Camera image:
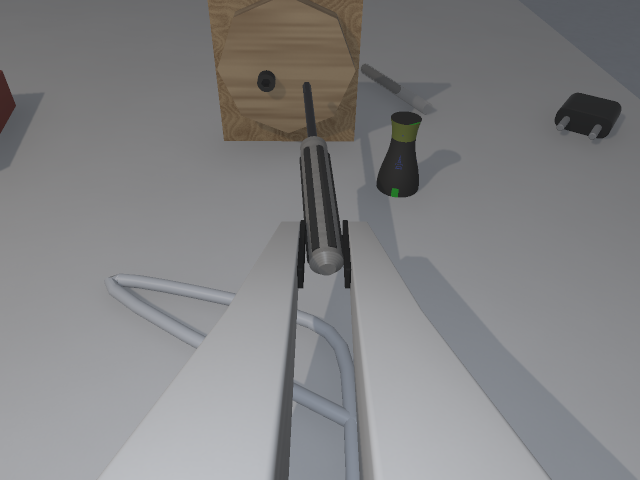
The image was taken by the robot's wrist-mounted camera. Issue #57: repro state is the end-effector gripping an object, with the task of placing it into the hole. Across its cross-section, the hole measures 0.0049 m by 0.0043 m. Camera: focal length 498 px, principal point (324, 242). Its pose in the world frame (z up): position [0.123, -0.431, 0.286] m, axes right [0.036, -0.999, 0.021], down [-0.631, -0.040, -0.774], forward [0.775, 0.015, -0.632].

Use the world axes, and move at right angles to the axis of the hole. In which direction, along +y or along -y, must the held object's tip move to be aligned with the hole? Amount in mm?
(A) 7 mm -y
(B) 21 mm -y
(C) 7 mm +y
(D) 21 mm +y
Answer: D
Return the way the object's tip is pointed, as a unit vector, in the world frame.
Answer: [0.99, 0.12, 0.10]
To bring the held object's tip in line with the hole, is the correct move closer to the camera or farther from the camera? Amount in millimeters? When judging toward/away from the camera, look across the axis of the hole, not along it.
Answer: 5 mm farther
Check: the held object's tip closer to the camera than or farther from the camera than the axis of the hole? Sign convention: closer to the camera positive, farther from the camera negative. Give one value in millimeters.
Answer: 5
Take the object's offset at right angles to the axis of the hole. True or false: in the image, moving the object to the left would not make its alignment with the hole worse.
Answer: True
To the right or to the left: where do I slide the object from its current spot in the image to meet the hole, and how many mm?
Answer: To the left, 21 mm
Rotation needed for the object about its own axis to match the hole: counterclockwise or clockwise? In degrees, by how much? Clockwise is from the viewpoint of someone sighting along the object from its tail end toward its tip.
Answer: Can't tell exactly from this view: probably between 11° clockwise and 19° counterclockwise. A closer look or another angle would help.
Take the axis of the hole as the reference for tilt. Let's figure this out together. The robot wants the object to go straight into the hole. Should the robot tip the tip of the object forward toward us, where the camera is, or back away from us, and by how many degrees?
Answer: Back away from us, 6 degrees.
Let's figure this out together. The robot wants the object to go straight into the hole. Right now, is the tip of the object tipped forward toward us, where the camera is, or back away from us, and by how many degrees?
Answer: Forward toward us, 6 degrees.
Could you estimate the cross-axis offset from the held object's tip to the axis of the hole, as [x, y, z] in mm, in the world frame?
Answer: [-1.5, 21.2, -2.7]
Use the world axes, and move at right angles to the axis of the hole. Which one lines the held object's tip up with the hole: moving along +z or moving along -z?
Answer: -z
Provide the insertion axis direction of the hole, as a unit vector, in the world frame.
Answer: [1.00, 0.07, 0.00]
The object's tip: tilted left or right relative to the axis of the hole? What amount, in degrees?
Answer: 3° left
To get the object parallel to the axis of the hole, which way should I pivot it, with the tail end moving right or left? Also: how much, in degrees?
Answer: 3° left
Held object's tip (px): (306, 85)
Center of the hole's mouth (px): (266, 83)
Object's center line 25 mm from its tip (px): (309, 110)
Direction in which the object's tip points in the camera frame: [-0.08, -0.71, 0.70]
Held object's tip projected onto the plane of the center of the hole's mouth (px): (306, 78)
